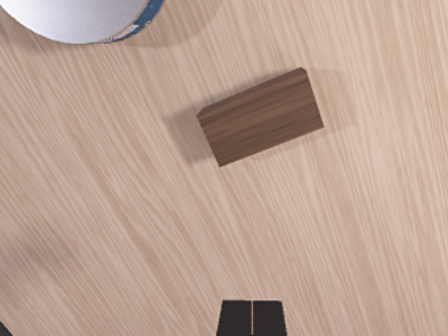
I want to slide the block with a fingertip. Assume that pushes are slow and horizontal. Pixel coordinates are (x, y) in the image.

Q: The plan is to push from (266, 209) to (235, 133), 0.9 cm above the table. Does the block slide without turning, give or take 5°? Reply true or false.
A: false
